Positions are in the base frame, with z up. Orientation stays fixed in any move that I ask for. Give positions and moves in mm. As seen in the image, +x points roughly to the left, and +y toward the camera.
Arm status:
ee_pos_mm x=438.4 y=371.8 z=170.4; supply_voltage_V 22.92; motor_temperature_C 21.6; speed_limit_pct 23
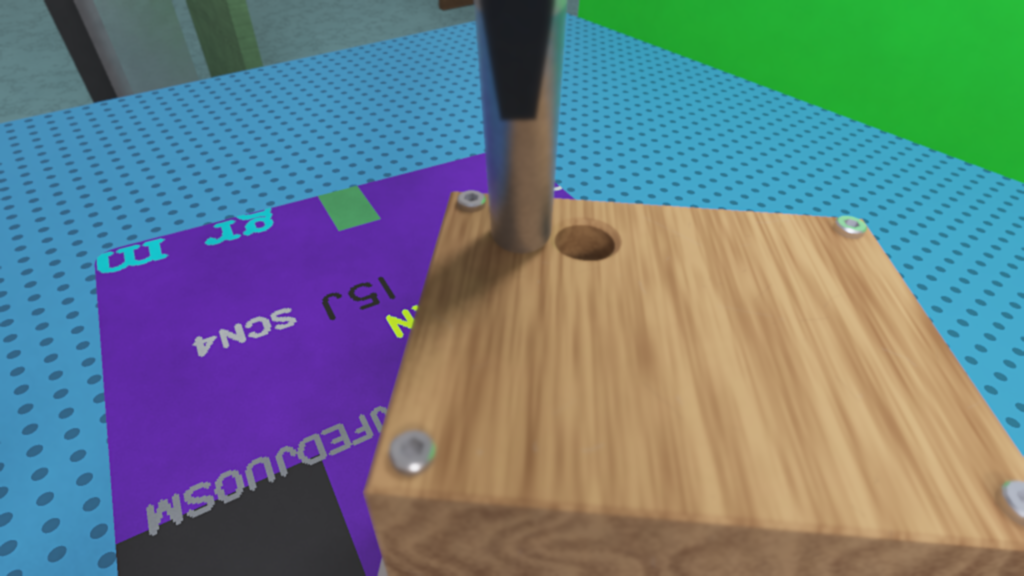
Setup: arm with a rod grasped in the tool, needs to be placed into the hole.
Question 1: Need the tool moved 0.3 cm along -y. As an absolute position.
x=438.4 y=368.8 z=170.4
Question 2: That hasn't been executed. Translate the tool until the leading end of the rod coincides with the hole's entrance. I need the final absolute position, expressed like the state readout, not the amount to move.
x=425.3 y=370.5 z=169.0
